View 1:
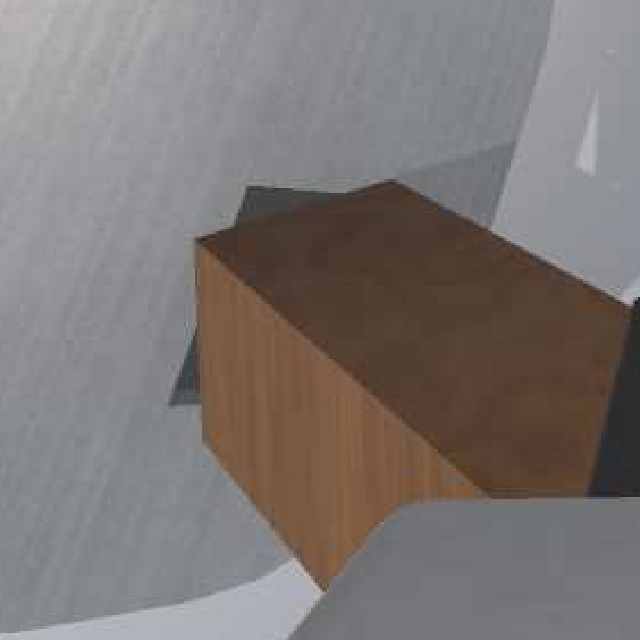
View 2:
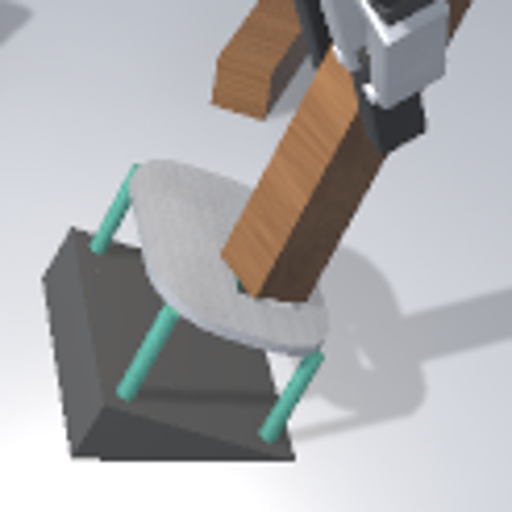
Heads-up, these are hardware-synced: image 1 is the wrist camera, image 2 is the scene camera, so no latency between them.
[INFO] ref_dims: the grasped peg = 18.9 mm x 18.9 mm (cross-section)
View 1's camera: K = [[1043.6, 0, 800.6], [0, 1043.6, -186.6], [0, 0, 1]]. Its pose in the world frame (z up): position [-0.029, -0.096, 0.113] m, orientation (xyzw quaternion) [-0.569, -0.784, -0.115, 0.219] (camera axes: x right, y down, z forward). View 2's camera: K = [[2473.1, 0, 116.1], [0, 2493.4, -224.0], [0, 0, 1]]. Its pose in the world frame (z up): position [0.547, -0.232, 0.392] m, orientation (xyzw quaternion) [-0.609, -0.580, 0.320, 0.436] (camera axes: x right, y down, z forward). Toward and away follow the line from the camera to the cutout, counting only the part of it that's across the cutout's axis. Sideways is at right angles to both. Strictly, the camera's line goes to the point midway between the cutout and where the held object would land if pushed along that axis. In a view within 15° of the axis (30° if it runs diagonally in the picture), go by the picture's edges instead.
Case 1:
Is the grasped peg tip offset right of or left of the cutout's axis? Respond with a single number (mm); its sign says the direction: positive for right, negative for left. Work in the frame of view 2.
-1
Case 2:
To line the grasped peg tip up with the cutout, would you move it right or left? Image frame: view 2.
right
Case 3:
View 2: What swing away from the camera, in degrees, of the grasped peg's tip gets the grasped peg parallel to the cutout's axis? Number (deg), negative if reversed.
2
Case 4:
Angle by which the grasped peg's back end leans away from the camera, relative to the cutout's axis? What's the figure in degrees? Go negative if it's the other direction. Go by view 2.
2
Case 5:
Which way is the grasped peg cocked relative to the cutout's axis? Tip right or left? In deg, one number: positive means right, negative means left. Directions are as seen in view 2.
1
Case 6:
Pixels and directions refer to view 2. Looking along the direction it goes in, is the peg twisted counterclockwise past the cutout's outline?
Yes.
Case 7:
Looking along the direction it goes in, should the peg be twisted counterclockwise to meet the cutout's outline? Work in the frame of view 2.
No.
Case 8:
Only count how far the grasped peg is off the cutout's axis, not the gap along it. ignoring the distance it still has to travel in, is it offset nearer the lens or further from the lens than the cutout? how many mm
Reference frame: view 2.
nearer the lens, 1 mm
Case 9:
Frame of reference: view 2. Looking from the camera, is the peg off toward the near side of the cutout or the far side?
Near side
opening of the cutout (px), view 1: (311, 295)
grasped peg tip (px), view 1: (303, 301)
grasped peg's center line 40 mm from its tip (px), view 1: (522, 479)
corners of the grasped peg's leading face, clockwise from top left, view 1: (193, 239), (392, 179), (399, 355), (202, 440)
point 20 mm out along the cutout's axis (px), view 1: (401, 377)
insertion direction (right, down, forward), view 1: [-0.72, -0.04, 0.70]
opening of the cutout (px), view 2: (264, 280)
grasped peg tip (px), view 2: (262, 278)
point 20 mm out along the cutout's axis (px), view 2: (297, 222)
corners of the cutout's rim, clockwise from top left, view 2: (226, 248), (289, 268), (303, 313), (238, 292)
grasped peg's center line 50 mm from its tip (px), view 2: (344, 128)
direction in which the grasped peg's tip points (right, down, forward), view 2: [-0.42, 0.86, 0.31]
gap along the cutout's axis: 1 mm
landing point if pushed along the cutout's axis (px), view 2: (261, 280)
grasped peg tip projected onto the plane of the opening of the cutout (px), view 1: (301, 299)
